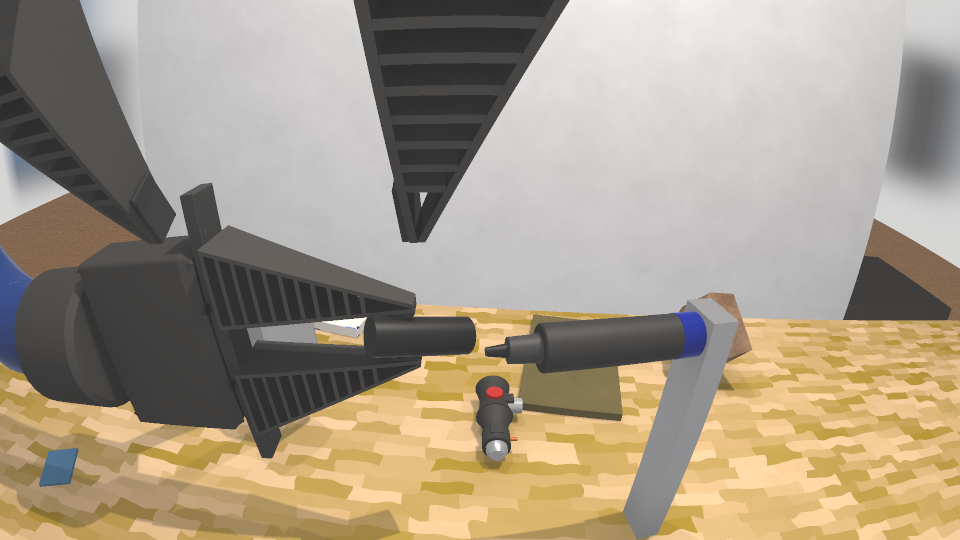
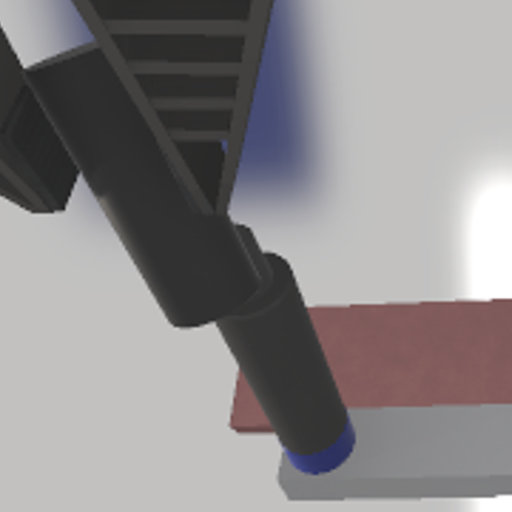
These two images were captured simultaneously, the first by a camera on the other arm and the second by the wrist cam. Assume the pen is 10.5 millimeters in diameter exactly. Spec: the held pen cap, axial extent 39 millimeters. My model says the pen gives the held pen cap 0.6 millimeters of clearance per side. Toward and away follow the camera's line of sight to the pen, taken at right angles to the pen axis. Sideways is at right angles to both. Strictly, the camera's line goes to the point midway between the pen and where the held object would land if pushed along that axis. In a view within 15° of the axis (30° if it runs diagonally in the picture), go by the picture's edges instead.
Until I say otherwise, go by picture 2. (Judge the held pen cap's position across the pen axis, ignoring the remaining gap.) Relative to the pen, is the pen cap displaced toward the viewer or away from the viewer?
Toward the viewer

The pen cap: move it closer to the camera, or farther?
Farther

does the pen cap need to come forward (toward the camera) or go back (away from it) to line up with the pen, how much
back, 22.7 mm

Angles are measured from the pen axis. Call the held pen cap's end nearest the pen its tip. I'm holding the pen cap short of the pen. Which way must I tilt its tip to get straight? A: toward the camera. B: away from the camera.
B

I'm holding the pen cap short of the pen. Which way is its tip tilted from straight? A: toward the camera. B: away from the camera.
A

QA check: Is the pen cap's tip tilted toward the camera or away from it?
The tip is tilted 21° toward the camera.
